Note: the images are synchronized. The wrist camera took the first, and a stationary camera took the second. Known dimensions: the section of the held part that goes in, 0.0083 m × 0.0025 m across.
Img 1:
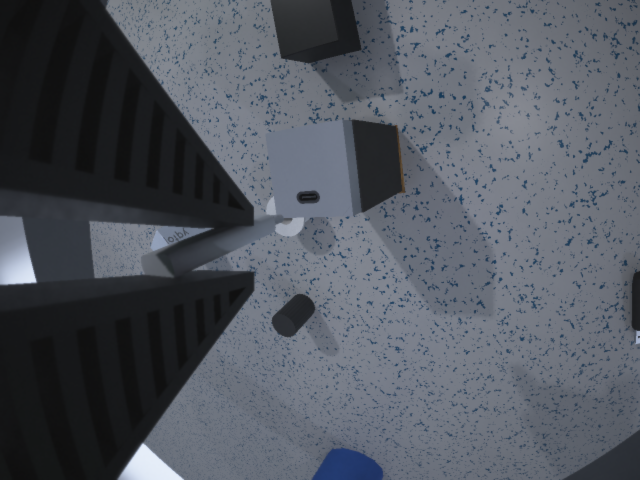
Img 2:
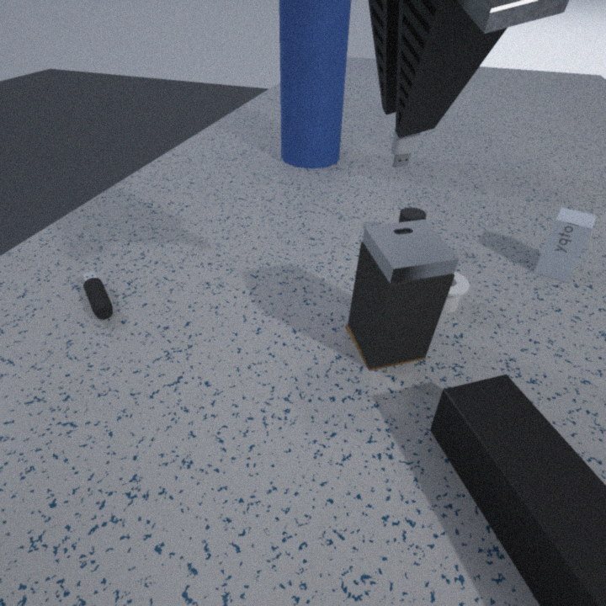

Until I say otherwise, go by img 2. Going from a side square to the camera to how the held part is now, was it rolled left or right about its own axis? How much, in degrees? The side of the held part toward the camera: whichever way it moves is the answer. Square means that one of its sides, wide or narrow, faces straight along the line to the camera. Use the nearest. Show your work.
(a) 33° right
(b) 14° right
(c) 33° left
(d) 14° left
Across its tip, its midline runs from x=392, y=166 to x=408, y=164
Square to the camera, that would run from x=392, y=164 to x=409, y=166
So it's rolled about 33° right
So: a
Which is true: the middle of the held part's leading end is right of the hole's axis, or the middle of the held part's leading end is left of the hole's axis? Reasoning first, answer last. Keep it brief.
Tip at x=400, y=165, hole at x=403, y=231
Gap along the axis ≈ 37.8 mm
Pushed straight in, it lands at x=386, y=232
Its miss has a component of 15.8 px left
Scale that way ≈ 1.89 px/mm
Offset = 15.8 / 1.89 = 8.4 mm
So: left
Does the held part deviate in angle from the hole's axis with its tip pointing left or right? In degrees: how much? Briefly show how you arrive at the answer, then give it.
Tip at x=400, y=165
10 mm back along its center line: x=404, y=145
If it were straight, that would be at x=404, y=145
The difference has a component of 0.2 px left
At about 2.19 px/mm, that's 0.2 / 2.19 = 0.1 mm
Its rear end leans asin(0.1 / 10) = 1° that way, so its tip points right
So: right, 1°
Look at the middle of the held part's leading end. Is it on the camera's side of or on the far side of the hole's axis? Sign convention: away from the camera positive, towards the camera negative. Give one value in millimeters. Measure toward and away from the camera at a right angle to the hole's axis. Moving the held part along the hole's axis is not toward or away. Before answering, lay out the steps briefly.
Img 2: tip at x=400, y=165, hole at x=403, y=231
Img 1: tip at x=273, y=219, hole at x=308, y=197
Let g be the gap along the axis, d the offset away from img 2's camera, and s the offset to the right in img 2
s ≈ -8.4 mm
In img 2 it looks 29.8 mm out along the axis: 0.85 g + 0.53 d + 0.01 s = 29.8
In img 1 it looks 2.9 mm across the axis (down is positive): 0.72 d - 0.69 s = 2.9
Solving: g = 37.7 mm, d = -4.0 mm
So: -4.0
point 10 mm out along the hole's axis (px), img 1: x=295, y=201
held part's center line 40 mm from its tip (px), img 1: x=168, y=261
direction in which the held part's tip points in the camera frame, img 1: [0.45, -0.29, 0.84]
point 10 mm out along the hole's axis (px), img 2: x=407, y=215
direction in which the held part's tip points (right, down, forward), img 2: [-0.03, 0.73, 0.68]
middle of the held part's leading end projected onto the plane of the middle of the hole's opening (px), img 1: x=328, y=198
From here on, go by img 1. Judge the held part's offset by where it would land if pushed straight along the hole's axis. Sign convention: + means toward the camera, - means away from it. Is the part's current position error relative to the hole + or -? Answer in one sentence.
The error is +.
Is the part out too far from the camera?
No
